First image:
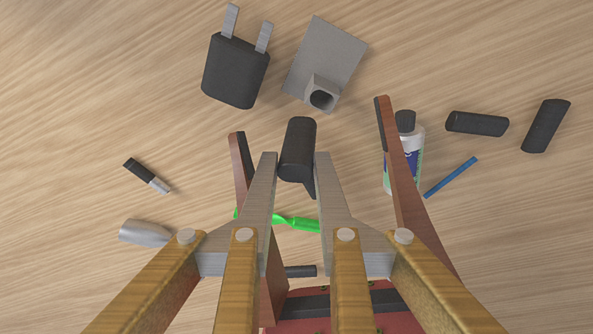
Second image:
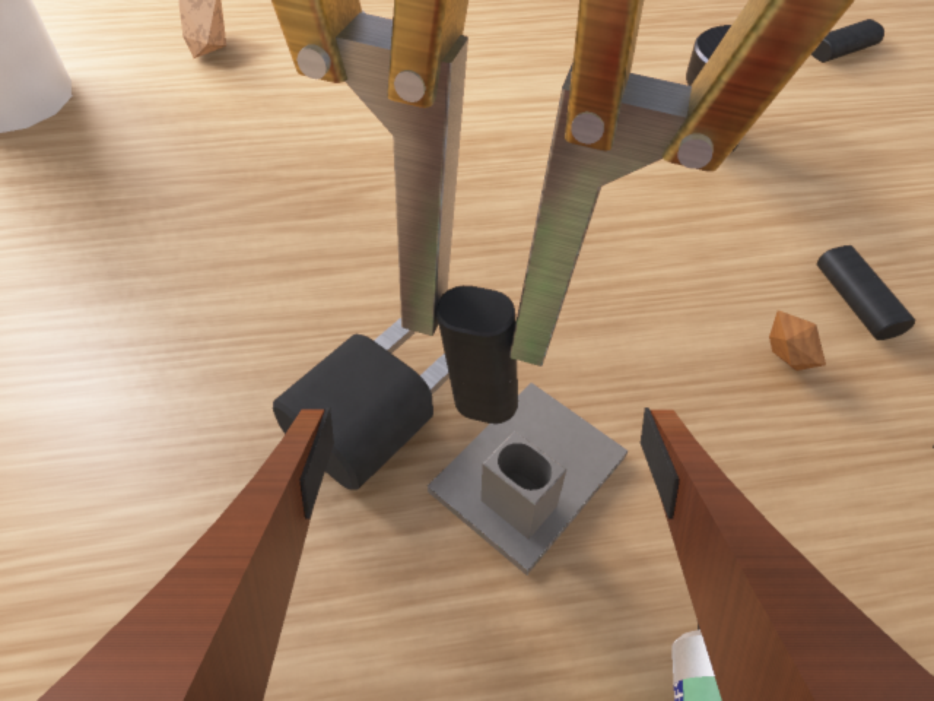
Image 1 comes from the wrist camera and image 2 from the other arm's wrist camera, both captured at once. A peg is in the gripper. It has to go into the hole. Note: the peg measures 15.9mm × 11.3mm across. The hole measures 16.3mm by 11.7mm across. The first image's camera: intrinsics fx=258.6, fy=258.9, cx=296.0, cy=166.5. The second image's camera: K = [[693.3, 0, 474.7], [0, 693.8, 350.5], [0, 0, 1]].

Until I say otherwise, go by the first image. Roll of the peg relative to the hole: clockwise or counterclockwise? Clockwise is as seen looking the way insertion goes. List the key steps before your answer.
Across its tip, its midline runs from x=289, y=124 to x=315, y=125
Matched to the hole, that would run from x=290, y=119 to x=314, y=130
So it's rolled about 25° counterclockwise
Answer: Counterclockwise
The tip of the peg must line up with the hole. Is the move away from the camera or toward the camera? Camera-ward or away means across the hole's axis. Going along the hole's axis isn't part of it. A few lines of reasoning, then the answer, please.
The first image: tip at x=302, y=124, hole at x=322, y=100
The second image: tip at x=486, y=402, hole at x=524, y=466
Let g be the gap along the axis, d the offset away from the first image's camera, and s the offset to the right in the first image
s ≈ -11.5 mm
In the first image it looks 11.8 mm out along the axis: 0.36 g + 0.93 d + 0.09 s = 11.8
In the second image it looks 13.8 mm out along the axis: 0.46 g - 0.88 d - 0.06 s = 13.8
Solving: g = 31.5 mm, d = 1.6 mm
Answer: Toward
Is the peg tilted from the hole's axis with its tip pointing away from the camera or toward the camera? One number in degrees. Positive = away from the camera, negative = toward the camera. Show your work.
Tip at x=302, y=124
30 mm back along its center line: x=296, y=159
If it were straight, that would be at x=300, y=154
The difference has a component of 5.7 px away from the camera
At about 1.84 px/mm, that's 5.7 / 1.84 = 3.1 mm
Its rear end leans asin(3.1 / 30) = 6° that way, so its tip points toward the camera
Answer: -6
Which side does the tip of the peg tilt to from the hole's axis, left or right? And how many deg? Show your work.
Tip at x=302, y=124
30 mm back along its center line: x=296, y=159
If it were straight, that would be at x=300, y=154
The difference has a component of 3.8 px left
At about 2.19 px/mm, that's 3.8 / 2.19 = 1.7 mm
Its rear end leans asin(1.7 / 30) = 3° that way, so its tip points right
Answer: Right, 3°
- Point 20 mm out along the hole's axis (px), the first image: x=323, y=113
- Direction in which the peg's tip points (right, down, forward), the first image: [0.10, -0.66, 0.75]
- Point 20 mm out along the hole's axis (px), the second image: x=530, y=430
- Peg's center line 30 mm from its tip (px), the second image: x=478, y=335
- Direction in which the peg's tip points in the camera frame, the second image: [0.07, 0.52, 0.85]
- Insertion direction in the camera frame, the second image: [-0.01, 0.60, 0.80]
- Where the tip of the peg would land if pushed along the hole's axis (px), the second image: x=483, y=462
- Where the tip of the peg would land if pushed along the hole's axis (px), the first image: x=304, y=103
